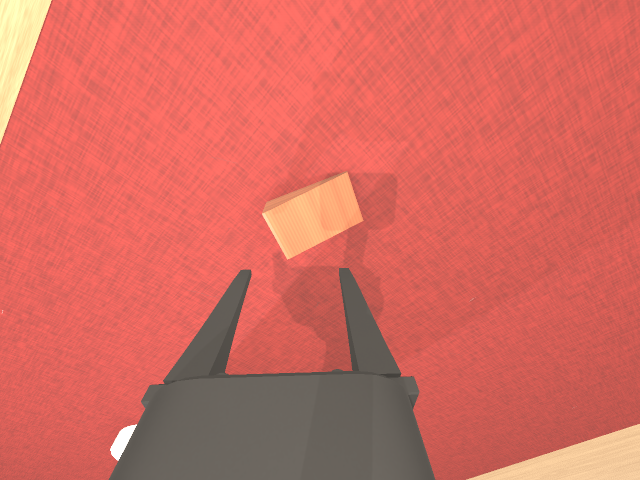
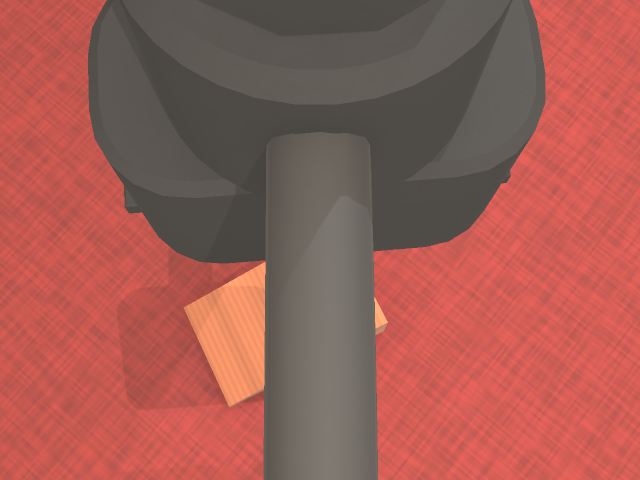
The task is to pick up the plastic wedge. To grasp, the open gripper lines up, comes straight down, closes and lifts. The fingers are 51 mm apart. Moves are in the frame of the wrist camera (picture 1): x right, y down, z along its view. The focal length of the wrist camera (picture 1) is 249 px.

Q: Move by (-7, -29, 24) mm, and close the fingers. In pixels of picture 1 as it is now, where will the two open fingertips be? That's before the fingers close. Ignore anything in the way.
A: (251, 225) and (326, 224)

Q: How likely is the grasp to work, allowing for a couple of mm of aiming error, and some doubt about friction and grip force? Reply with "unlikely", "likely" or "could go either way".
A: unlikely

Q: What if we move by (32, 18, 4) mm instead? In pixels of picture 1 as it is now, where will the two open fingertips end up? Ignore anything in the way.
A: (307, 301) and (391, 299)

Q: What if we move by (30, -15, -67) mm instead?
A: (288, 250) and (449, 247)

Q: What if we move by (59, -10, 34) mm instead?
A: (347, 251) and (417, 250)

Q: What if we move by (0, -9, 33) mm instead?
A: (264, 253) and (335, 252)
